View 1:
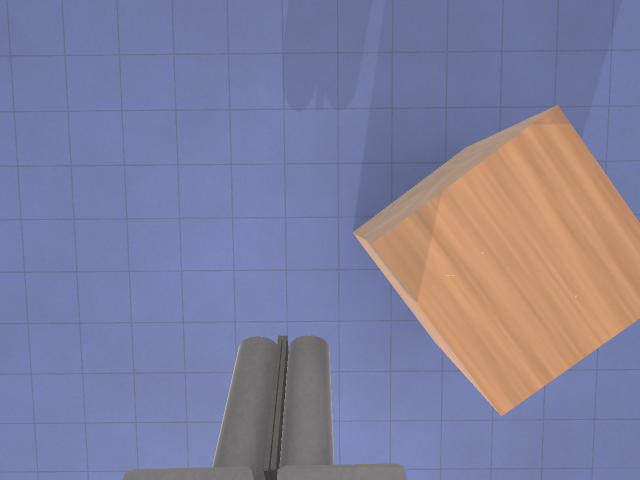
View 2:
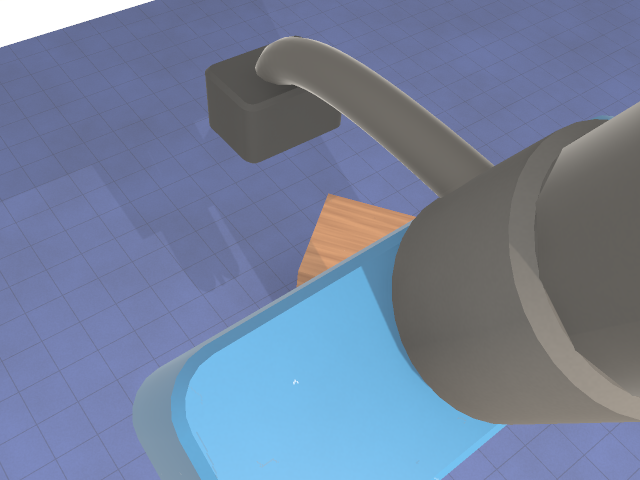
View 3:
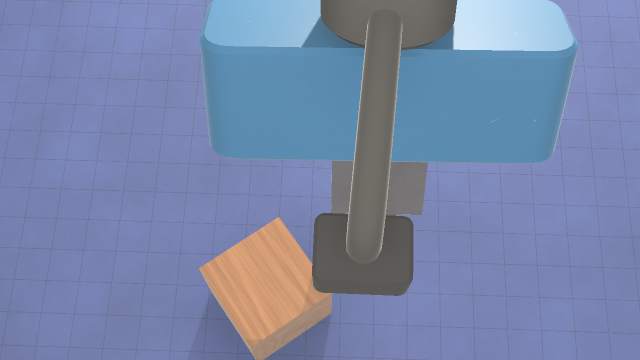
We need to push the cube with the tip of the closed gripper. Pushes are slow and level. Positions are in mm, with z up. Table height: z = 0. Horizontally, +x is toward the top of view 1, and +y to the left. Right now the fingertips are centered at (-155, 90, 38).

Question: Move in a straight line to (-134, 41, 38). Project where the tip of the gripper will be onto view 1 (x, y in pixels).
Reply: (477, 276)

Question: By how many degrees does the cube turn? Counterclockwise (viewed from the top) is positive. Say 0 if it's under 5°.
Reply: 0
